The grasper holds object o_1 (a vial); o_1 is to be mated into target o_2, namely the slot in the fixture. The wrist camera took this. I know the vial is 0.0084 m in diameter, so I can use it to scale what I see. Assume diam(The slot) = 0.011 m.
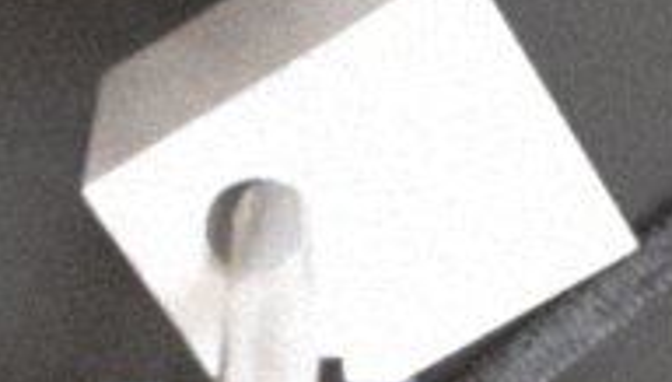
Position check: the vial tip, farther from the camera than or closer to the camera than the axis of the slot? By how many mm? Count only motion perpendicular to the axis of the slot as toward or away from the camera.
Closer, 1.7 mm
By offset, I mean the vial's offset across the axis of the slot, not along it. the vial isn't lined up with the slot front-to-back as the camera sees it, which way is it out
forward, toward the camera
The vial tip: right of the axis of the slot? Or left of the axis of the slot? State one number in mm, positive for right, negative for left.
2.4
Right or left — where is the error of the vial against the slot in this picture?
Right
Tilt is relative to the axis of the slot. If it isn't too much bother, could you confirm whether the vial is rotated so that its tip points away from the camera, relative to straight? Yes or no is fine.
Yes
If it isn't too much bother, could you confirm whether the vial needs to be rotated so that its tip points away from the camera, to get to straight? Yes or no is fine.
No
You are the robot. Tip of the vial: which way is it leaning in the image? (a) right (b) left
a
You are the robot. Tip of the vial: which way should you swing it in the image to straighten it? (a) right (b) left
b
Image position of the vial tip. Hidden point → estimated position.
(276, 215)
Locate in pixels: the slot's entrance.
(254, 229)
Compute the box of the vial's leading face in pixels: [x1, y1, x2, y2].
[240, 181, 312, 249]
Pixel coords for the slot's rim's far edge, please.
(260, 277)
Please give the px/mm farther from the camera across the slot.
8.8
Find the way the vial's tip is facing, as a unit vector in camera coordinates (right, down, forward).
[0.06, -0.24, 0.97]
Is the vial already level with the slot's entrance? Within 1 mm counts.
Yes
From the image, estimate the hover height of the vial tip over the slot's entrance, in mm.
0.9 mm
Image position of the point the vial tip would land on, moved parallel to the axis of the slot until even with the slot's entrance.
(275, 212)
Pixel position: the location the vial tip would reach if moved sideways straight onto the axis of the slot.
(255, 232)
